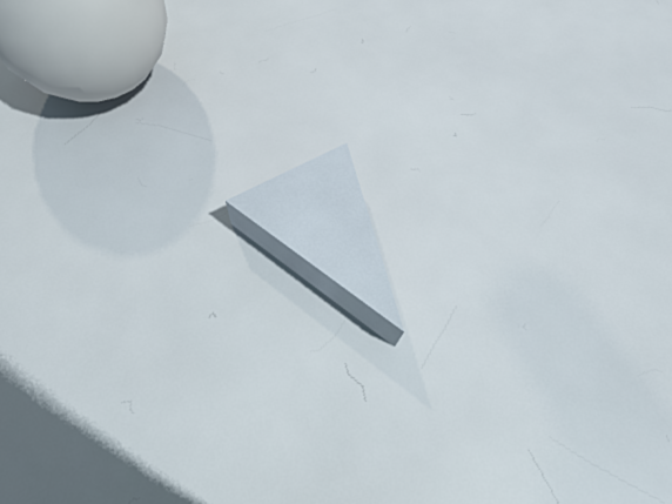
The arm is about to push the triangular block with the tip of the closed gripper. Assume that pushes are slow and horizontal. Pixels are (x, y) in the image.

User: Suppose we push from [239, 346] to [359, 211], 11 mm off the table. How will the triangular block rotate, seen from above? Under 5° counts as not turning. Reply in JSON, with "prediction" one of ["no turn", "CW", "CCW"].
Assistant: {"prediction": "CCW"}
